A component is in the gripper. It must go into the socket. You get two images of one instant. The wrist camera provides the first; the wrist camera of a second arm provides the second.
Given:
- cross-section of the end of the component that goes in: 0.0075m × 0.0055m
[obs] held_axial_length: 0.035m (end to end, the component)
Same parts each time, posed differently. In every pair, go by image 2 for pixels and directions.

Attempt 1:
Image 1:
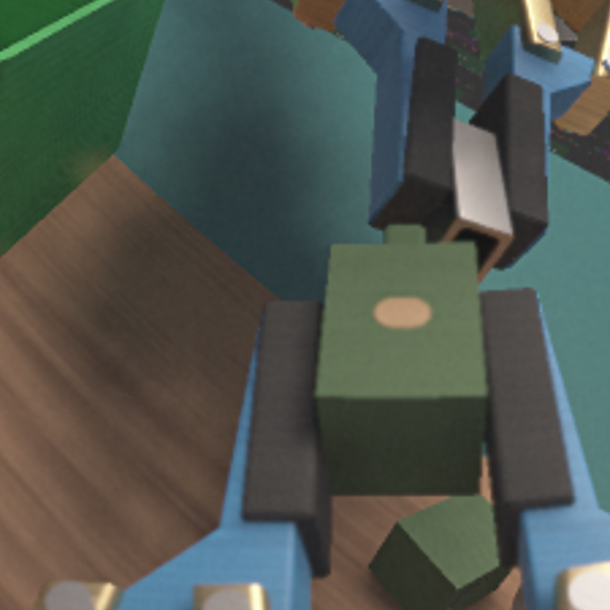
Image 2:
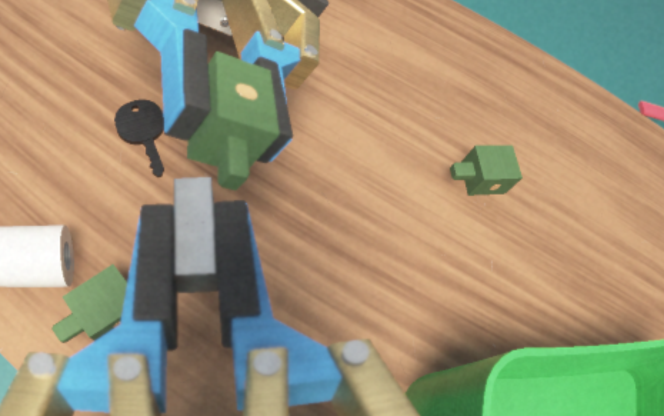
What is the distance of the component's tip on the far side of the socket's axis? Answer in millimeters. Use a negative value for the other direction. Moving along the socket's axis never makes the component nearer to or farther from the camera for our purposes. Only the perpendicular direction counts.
0.4

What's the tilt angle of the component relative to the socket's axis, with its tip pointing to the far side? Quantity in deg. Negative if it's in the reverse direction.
0
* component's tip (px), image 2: (233, 182)
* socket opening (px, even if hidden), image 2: (193, 190)

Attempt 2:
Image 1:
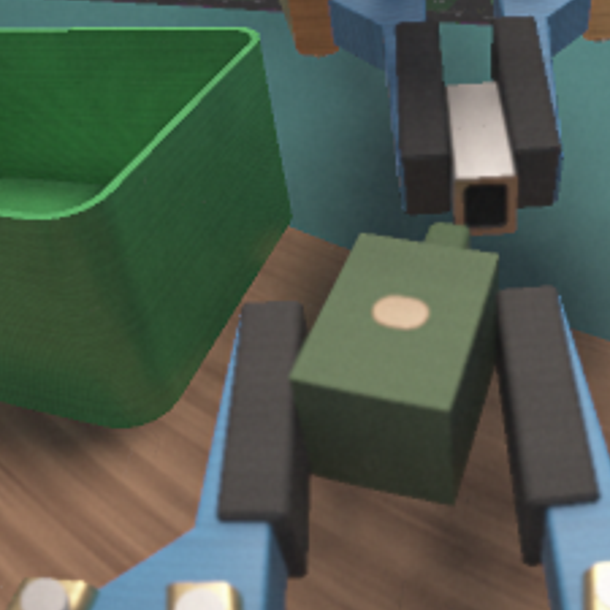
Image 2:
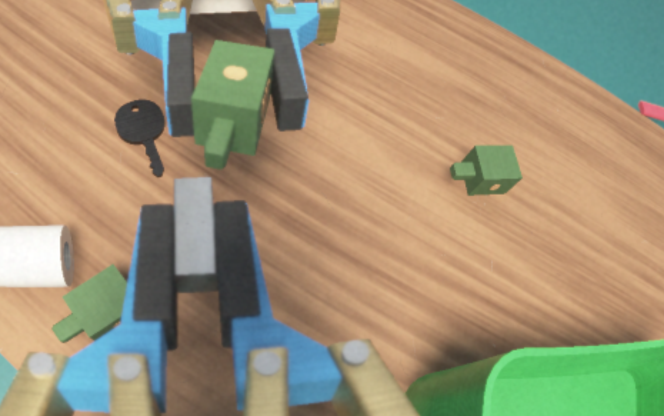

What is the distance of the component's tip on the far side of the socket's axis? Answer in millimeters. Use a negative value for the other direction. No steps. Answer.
-0.9

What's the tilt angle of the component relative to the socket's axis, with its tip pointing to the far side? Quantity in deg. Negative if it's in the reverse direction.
0
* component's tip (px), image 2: (213, 161)
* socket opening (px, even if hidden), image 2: (193, 190)

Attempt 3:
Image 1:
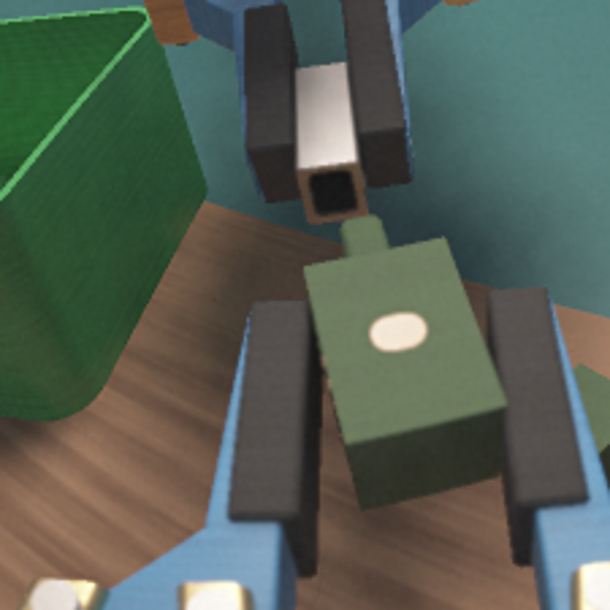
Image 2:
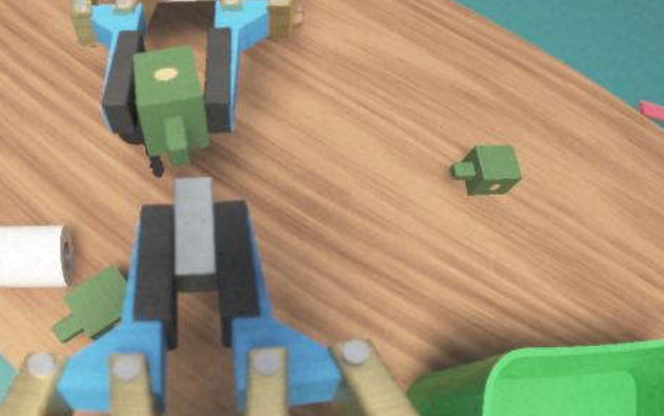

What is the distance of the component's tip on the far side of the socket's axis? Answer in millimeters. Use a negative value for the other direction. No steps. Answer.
-0.8

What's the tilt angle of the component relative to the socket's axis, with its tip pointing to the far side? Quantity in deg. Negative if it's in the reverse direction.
-6
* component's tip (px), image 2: (179, 157)
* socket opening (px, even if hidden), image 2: (193, 190)

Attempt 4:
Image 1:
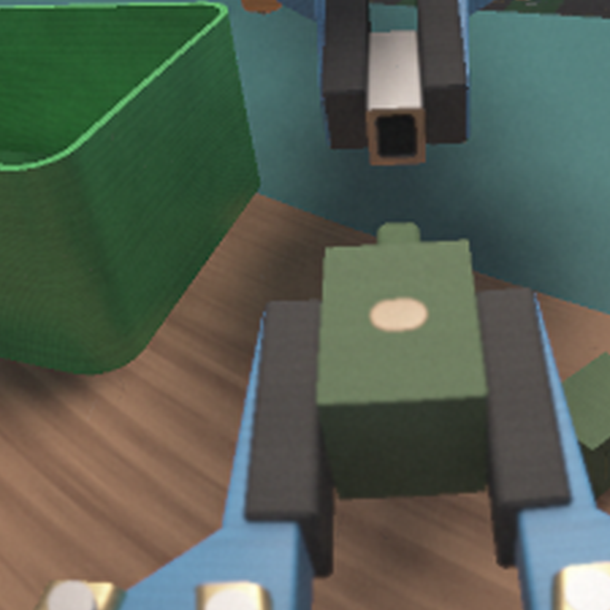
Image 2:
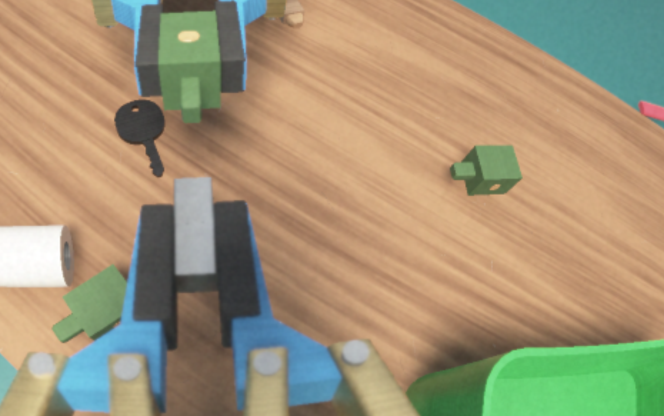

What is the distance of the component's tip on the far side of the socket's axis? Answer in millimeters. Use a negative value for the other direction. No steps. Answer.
0.0

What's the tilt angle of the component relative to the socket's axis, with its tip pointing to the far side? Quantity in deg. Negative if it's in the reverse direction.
0
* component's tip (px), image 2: (191, 115)
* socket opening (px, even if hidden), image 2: (193, 190)

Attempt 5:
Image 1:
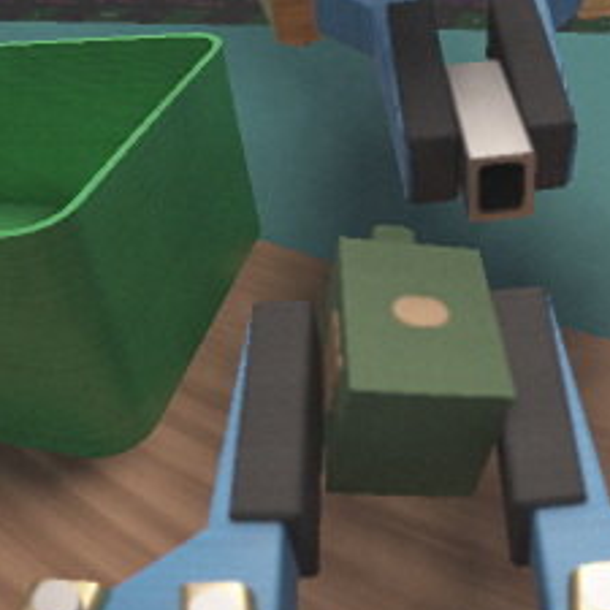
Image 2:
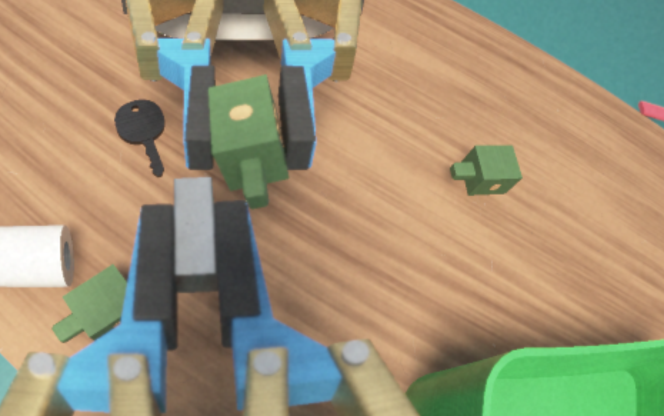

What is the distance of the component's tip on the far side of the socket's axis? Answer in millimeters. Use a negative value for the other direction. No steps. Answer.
8.0

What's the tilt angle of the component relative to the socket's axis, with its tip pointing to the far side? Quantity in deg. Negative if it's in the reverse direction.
0
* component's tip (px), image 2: (256, 202)
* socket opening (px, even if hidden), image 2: (193, 190)

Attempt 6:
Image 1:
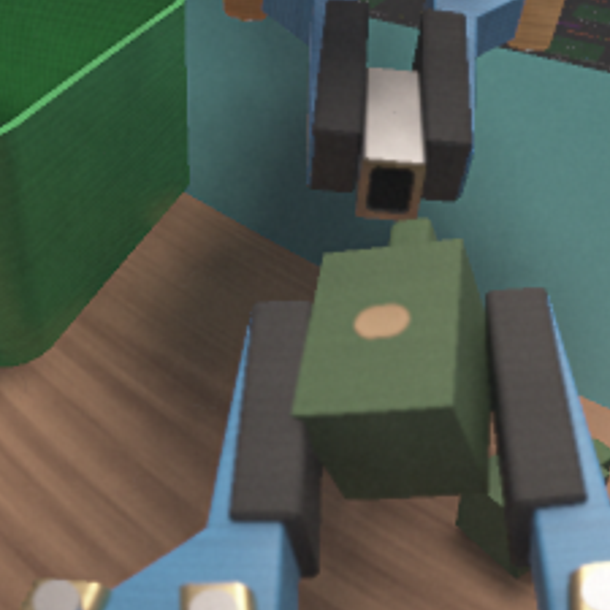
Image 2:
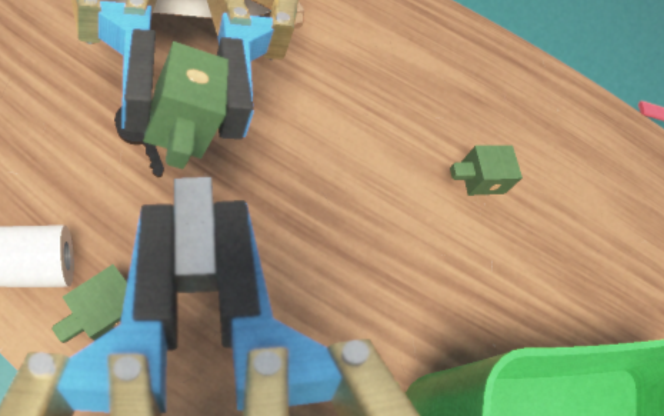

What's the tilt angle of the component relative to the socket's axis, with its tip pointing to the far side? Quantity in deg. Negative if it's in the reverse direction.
-4
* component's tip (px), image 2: (178, 160)
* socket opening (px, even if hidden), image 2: (193, 190)
